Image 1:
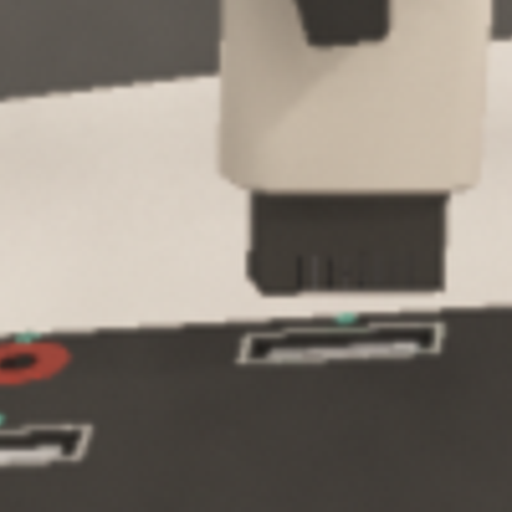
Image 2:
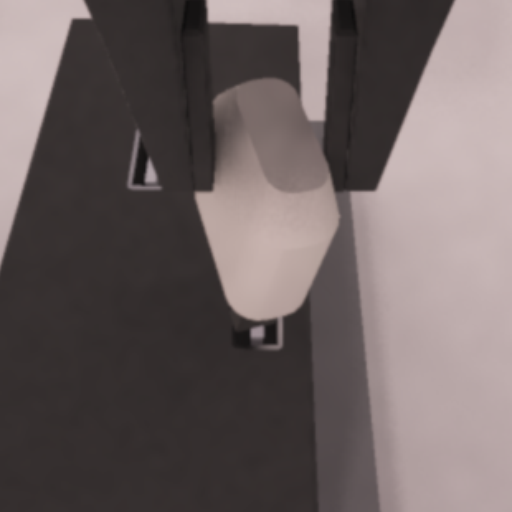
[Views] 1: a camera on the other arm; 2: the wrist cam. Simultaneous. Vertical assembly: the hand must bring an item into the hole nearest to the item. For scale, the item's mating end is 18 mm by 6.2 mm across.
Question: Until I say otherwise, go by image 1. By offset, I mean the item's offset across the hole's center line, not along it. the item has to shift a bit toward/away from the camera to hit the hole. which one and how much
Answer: away, 3.3 mm

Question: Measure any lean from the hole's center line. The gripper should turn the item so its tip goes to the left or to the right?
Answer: So the tip goes to the right.

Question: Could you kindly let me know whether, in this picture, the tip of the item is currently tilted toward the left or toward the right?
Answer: The tip is tilted toward the left.

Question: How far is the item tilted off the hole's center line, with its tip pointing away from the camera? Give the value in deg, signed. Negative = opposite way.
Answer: -7

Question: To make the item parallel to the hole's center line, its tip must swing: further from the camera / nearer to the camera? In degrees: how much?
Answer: further, 7°

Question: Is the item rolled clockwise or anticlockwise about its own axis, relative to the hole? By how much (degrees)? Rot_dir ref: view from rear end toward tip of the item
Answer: anticlockwise, 19°

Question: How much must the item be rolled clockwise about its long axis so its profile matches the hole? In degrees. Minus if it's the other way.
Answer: 19

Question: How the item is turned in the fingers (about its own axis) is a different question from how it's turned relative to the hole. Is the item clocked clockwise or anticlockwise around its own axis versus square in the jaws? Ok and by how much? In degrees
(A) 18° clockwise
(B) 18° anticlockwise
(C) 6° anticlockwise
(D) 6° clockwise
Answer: B

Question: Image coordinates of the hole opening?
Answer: [341, 343]

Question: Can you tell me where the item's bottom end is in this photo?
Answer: [345, 287]

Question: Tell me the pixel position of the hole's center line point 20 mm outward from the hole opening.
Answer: [320, 151]

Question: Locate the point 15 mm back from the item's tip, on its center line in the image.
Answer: [352, 134]

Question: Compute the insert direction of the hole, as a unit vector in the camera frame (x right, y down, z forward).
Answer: [0.04, 0.91, 0.42]

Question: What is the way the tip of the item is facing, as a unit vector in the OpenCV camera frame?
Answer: [-0.08, 0.96, 0.28]

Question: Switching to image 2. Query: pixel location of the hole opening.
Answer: [257, 294]

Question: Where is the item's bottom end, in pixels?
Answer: [238, 274]

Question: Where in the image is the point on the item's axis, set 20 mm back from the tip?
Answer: [259, 205]

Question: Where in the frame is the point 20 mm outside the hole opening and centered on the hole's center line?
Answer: [261, 215]

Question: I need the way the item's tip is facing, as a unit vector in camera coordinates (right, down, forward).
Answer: [-0.17, 0.62, 0.77]

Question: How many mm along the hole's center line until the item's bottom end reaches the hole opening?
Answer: 7.2 mm

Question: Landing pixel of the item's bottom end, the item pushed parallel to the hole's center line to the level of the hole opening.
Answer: [237, 301]

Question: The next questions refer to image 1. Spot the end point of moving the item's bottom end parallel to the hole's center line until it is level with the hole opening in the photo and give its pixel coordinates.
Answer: [352, 355]

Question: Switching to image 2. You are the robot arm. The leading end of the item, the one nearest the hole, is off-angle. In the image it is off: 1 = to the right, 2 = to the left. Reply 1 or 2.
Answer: 2

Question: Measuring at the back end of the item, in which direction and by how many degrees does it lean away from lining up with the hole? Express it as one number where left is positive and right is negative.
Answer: -8°
